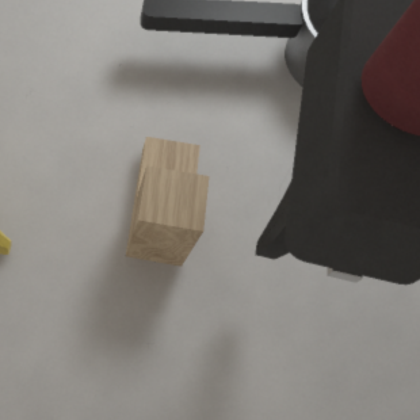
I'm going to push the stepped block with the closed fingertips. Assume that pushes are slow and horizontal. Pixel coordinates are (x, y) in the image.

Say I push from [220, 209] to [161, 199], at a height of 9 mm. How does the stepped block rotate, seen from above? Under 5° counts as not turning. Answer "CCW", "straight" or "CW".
CCW
